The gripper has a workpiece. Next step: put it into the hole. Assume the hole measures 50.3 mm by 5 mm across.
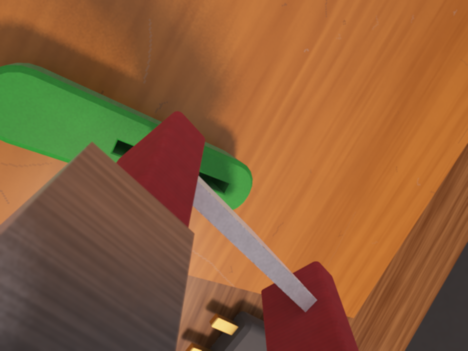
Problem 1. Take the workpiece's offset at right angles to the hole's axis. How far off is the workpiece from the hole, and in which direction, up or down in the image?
6.4 mm down
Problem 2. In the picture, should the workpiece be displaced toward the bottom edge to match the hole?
No
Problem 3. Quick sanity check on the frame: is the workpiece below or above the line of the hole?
Below
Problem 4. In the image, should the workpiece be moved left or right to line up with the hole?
Left
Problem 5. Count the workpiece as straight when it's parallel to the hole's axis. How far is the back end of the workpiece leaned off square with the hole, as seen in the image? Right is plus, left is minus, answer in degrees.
-6.8°
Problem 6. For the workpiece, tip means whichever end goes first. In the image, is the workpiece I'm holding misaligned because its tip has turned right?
Yes
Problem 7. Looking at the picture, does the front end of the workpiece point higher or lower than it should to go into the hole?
lower
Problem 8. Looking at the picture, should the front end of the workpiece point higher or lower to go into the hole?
higher
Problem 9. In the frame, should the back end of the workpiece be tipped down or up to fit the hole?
down
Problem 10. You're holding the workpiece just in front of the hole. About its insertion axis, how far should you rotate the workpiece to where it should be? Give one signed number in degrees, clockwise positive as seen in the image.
-21.6°
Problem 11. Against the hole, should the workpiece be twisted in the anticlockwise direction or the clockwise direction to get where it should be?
anticlockwise
